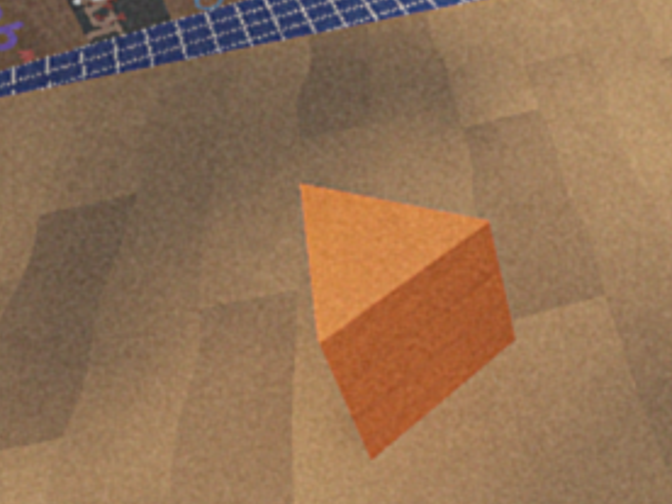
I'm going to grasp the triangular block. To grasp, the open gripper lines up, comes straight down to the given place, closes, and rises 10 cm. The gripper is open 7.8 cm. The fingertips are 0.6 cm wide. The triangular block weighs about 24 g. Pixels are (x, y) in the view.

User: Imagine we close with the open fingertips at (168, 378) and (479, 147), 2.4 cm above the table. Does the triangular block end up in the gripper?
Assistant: Yes
